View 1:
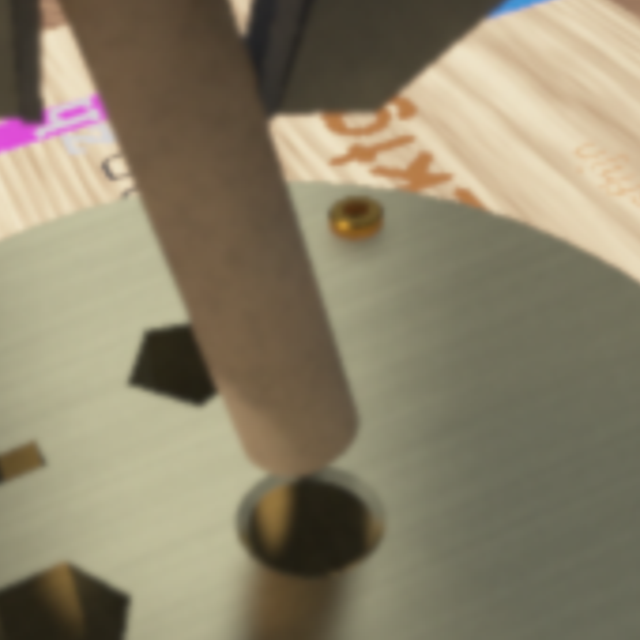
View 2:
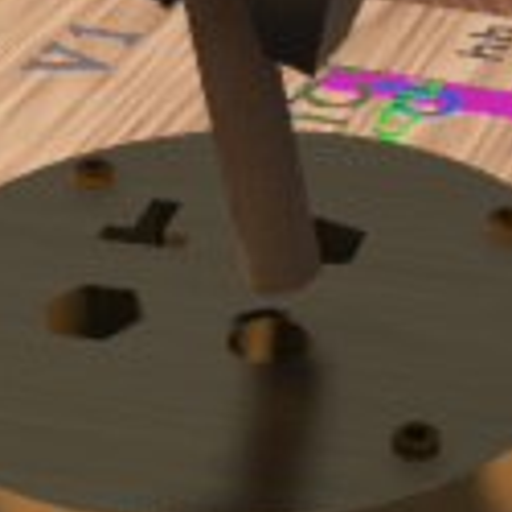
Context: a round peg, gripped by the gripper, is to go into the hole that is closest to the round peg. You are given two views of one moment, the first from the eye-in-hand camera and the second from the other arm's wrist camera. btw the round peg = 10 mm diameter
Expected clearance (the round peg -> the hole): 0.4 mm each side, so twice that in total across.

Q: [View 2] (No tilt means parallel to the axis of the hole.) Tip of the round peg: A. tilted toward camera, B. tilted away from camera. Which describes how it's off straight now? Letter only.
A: A

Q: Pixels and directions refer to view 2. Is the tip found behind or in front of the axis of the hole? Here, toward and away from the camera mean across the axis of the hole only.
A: behind

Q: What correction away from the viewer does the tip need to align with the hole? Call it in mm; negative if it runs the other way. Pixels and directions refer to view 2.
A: -2.8

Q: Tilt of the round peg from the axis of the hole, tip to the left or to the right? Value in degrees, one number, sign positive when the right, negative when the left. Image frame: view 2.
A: 9

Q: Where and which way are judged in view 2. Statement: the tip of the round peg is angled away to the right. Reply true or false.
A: true

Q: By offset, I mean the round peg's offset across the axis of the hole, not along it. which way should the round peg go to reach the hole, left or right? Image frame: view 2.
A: left

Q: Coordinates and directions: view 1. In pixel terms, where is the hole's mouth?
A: (309, 519)

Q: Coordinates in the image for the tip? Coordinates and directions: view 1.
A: (303, 439)

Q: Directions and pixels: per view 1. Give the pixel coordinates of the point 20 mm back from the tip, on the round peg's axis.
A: (239, 262)

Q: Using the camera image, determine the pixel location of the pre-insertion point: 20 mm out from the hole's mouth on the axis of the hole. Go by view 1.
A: (298, 346)

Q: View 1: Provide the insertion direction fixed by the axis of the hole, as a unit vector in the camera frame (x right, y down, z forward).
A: [0.18, 0.71, 0.69]

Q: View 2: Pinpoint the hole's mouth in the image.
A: (268, 334)

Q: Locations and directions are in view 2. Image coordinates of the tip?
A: (285, 282)

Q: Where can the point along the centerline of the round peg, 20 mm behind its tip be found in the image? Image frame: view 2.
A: (254, 138)

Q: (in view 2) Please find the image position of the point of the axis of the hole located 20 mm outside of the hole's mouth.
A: (260, 198)

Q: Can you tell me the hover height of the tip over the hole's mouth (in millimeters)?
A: 6.0

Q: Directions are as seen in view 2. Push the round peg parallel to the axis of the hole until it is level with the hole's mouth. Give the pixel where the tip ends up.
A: (287, 322)

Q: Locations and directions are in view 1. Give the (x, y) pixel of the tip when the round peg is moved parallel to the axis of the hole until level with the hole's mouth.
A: (306, 486)
